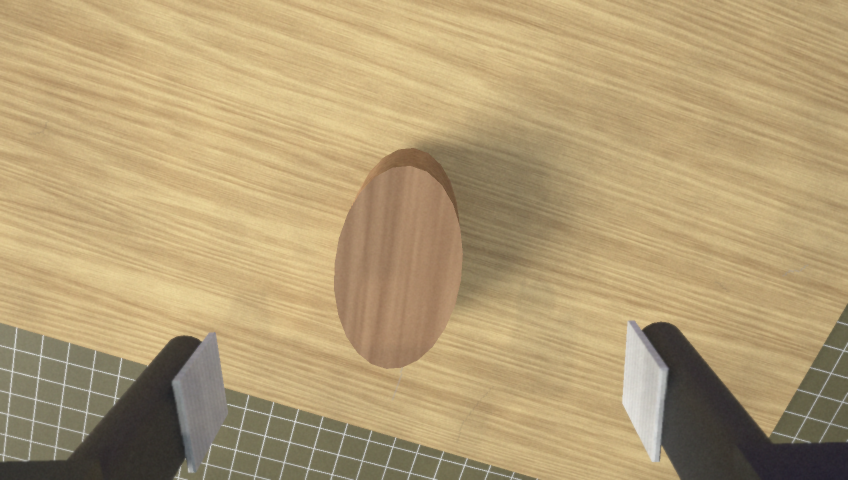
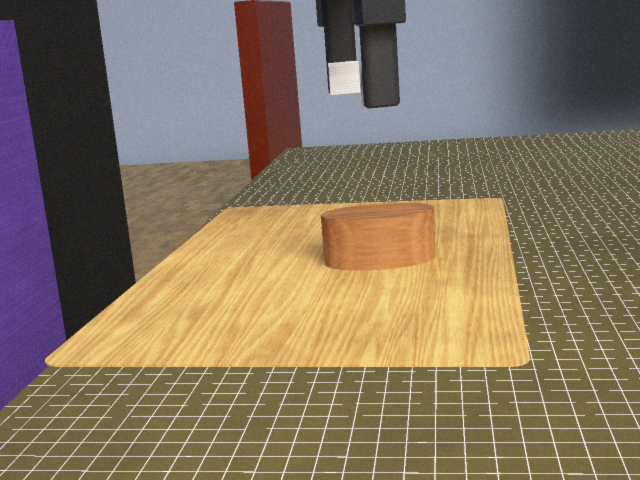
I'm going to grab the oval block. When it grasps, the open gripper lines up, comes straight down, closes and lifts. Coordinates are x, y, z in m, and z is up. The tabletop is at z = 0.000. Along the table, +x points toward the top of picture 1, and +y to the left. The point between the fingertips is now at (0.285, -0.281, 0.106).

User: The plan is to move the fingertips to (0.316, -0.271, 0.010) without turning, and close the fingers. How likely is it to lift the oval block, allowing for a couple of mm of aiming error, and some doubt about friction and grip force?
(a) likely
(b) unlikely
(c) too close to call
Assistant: c
